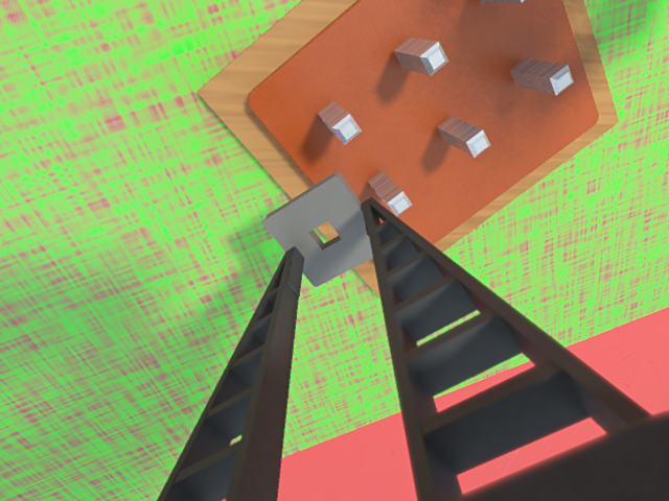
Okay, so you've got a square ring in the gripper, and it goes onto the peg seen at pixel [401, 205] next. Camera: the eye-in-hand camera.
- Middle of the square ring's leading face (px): (326, 229)
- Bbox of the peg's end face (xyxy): [393, 198, 408, 213]
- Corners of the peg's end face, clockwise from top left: (393, 205), (403, 198), (408, 206), (399, 213)
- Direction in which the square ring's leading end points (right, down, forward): [0.11, -0.49, 0.86]
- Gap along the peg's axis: 0.0087 m
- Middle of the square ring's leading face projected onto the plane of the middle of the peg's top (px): (321, 218)

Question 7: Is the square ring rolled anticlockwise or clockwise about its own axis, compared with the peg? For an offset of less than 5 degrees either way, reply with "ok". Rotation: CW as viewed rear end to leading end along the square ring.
ok

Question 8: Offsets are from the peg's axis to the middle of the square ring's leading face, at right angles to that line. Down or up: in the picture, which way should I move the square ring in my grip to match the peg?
up

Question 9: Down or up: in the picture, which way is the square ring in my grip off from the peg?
down

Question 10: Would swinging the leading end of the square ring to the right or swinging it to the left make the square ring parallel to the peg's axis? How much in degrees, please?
20 degrees left

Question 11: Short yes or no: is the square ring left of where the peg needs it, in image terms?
Yes
